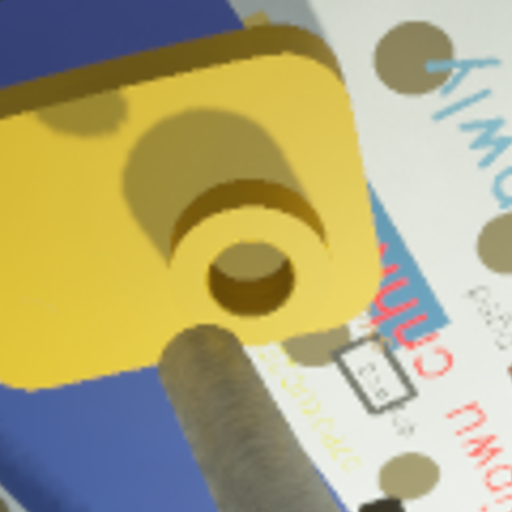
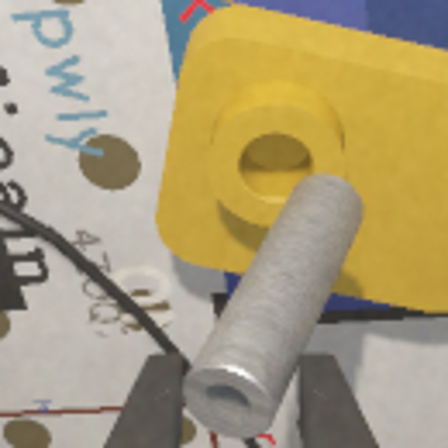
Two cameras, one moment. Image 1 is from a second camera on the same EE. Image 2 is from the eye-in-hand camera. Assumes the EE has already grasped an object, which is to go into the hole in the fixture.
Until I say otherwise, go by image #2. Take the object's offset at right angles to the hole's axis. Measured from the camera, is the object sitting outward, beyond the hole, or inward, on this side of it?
Inward
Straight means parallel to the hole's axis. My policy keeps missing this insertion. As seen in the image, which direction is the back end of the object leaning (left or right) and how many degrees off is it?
Left, 15.1 degrees
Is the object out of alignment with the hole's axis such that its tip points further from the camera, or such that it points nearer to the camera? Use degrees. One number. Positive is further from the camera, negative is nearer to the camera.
1.2
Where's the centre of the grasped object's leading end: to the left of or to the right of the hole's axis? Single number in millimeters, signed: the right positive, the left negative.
10.3
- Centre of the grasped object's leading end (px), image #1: (201,363)
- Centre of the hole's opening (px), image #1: (250,279)
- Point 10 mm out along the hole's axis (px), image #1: (252,309)
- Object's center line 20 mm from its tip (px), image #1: (233,425)
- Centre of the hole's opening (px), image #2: (275,168)
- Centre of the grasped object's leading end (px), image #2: (326,208)
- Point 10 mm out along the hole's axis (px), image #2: (274,193)
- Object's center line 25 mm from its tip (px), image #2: (289,279)
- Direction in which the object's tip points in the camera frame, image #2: [0.32, -0.63, 0.71]
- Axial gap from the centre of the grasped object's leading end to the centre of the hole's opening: 17.5 mm
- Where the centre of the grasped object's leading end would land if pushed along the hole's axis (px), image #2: (325,162)
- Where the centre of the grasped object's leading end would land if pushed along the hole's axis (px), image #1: (201,307)
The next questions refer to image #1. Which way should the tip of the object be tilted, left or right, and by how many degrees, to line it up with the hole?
Right, 14.3 degrees
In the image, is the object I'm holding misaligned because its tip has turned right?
No
